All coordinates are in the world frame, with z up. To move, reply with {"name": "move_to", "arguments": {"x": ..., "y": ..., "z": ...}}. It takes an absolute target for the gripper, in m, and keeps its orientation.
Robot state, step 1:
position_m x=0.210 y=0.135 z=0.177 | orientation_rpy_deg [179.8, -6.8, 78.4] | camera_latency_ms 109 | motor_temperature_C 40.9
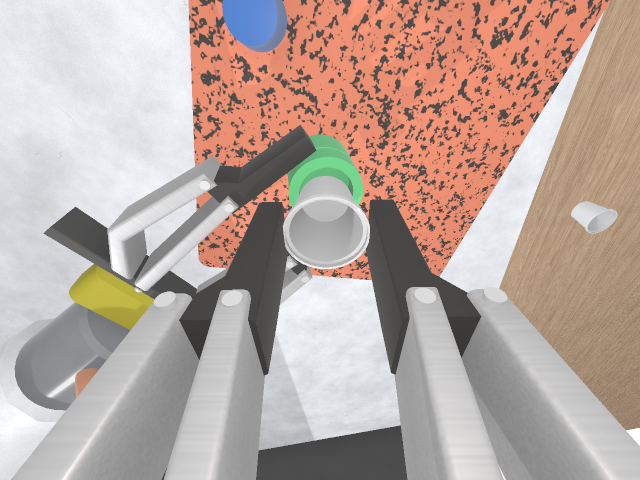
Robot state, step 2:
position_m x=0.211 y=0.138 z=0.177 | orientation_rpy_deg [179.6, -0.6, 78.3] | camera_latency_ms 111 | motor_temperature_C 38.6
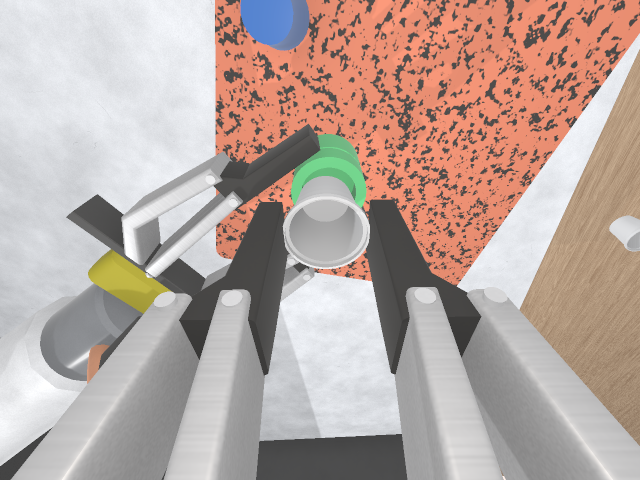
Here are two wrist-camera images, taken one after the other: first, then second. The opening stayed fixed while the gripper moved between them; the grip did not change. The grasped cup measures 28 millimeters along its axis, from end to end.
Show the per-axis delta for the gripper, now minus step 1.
x=0.001 y=0.003 z=0.000
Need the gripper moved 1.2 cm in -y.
{"name": "move_to", "arguments": {"x": 0.211, "y": 0.126, "z": 0.177}}
